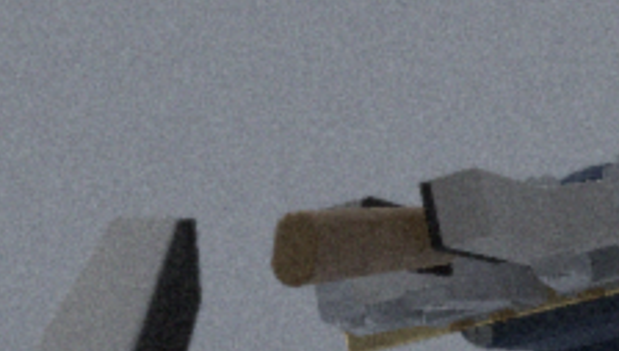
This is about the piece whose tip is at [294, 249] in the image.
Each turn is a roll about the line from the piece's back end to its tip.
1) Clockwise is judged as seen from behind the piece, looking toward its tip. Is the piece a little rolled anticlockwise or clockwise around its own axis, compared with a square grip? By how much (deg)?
23° anticlockwise
